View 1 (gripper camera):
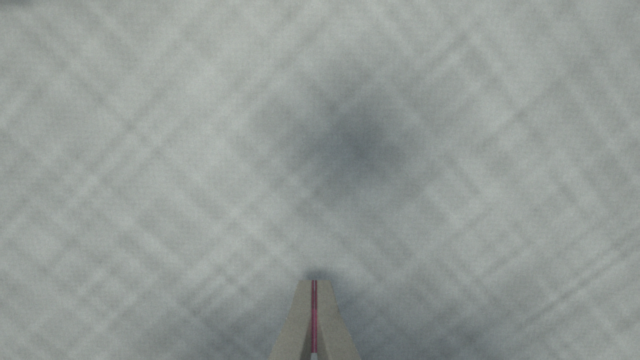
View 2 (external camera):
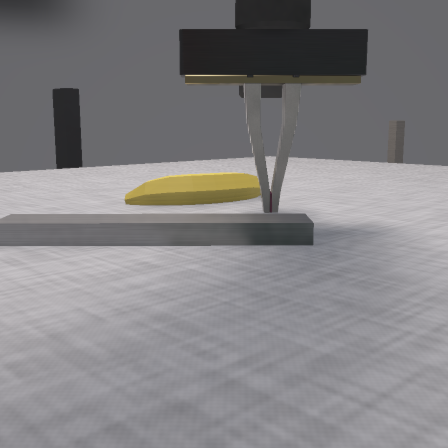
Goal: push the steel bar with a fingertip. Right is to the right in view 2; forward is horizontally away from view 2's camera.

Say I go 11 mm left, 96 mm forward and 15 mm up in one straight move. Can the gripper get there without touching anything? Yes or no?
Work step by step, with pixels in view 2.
Path of the gripper's tip: (270, 211) to (250, 179)
Height above the table: 10 mm to 25 mm
Nothing is in the way.
Answer: Yes
